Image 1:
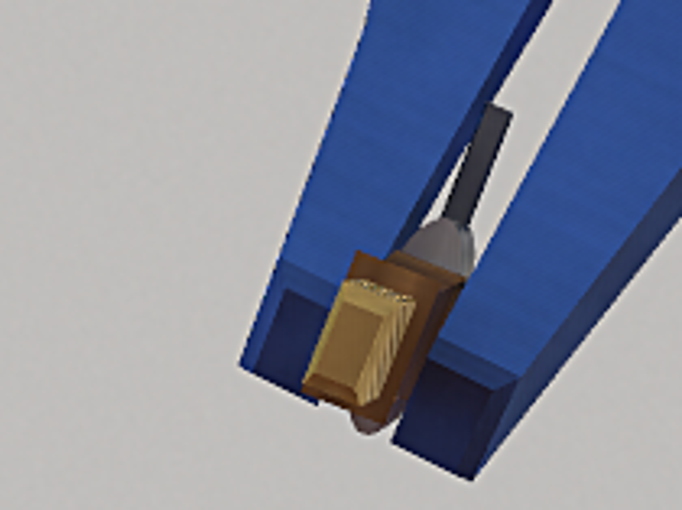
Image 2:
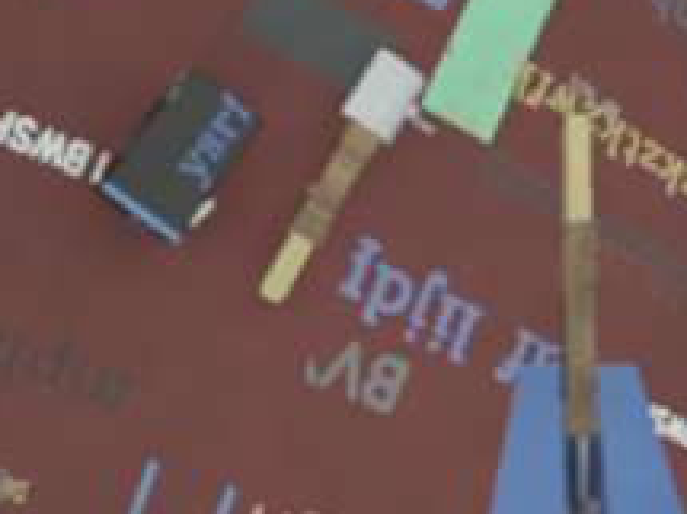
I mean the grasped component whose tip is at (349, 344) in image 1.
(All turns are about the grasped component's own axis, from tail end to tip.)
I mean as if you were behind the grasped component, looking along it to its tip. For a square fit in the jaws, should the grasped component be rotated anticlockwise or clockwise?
anticlockwise
